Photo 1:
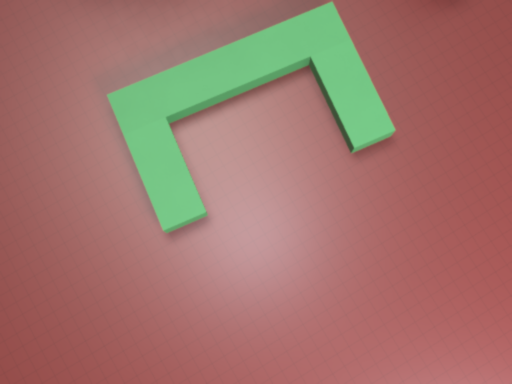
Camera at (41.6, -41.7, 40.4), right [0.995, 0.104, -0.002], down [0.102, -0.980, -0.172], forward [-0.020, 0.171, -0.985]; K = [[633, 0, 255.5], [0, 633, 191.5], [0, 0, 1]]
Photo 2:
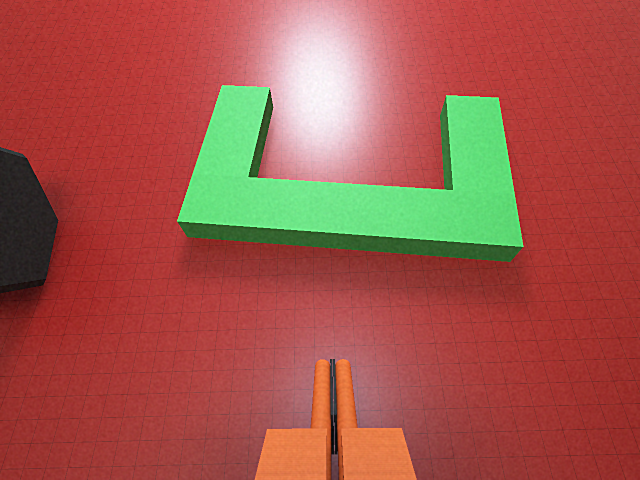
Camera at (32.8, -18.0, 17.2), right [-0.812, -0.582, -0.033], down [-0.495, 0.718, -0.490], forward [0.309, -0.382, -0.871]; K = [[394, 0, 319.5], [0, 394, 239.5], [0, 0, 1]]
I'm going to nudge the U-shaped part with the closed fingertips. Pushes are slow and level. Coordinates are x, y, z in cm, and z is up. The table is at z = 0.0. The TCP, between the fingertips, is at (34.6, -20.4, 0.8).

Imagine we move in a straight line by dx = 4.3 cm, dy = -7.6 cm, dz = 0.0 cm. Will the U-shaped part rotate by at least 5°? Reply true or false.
false

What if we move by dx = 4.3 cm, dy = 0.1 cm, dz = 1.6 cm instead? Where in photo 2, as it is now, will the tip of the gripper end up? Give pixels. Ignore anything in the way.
(242, 304)
